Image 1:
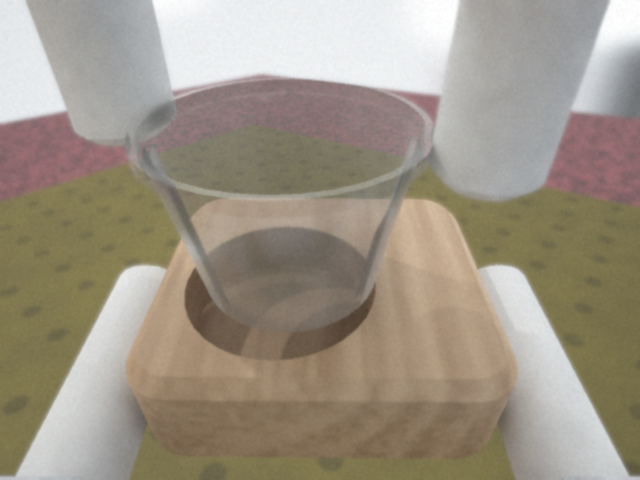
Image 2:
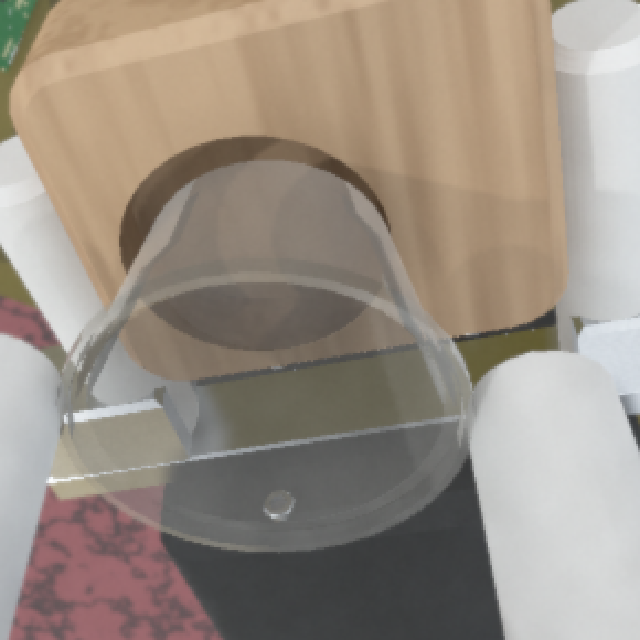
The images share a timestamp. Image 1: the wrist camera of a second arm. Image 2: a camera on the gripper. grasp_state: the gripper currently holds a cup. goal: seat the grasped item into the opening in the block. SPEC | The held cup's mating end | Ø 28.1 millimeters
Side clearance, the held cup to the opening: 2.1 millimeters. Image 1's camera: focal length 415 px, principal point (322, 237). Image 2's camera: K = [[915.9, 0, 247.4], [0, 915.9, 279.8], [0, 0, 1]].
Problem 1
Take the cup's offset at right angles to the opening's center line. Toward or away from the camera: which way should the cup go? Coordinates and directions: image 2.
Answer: Away from the camera
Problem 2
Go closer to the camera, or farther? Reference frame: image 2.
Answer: Farther.
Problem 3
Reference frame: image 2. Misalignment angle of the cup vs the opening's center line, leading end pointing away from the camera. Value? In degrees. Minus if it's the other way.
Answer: 0
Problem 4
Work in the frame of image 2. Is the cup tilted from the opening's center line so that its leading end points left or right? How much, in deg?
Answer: 0°
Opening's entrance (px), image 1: (281, 281)
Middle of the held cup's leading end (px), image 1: (292, 266)
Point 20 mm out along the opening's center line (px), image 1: (272, 179)
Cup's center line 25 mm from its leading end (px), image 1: (283, 124)
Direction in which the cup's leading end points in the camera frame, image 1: [0.00, 0.80, 0.60]
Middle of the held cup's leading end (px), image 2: (269, 263)
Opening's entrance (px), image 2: (255, 253)
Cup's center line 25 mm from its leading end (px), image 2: (264, 428)
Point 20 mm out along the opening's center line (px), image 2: (248, 375)
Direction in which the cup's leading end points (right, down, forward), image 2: [0.04, -0.64, 0.77]
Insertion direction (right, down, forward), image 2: [0.04, -0.64, 0.77]
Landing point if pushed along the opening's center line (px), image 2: (270, 247)
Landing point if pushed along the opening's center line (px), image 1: (292, 279)
